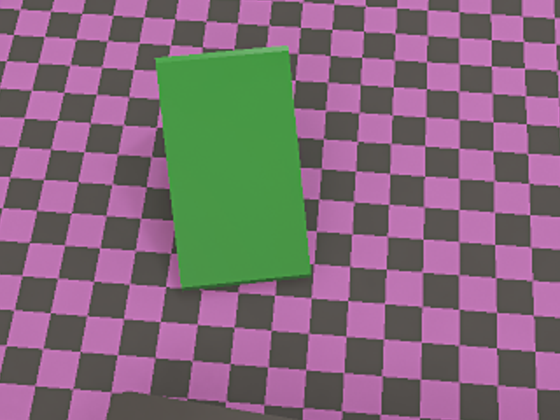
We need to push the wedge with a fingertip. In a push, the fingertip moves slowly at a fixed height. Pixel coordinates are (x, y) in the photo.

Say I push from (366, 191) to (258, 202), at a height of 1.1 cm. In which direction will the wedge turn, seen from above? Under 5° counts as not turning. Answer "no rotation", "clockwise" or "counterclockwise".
clockwise
